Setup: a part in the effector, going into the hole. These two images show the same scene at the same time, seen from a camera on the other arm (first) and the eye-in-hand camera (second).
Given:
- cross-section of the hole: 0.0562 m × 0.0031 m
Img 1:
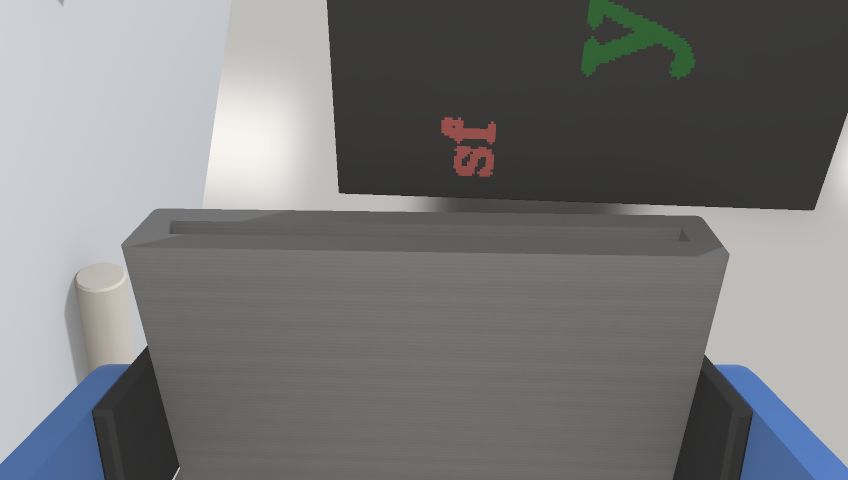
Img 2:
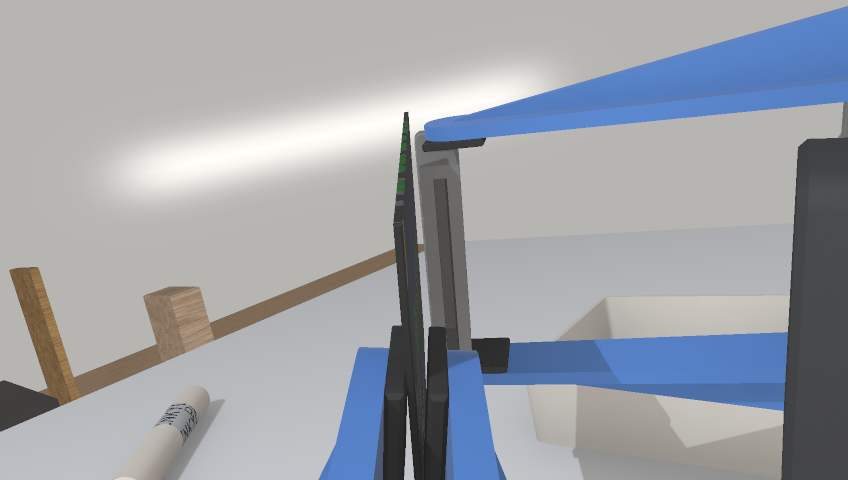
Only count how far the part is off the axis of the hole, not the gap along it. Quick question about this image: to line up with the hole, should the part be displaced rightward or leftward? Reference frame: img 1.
It should be displaced leftward.
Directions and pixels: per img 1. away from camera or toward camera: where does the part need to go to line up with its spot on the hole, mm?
toward camera, 8 mm
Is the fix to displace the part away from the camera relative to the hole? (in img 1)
No
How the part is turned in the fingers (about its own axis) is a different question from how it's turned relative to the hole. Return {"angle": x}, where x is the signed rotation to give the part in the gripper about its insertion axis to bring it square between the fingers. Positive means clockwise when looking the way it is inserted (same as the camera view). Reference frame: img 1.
{"angle": 5}
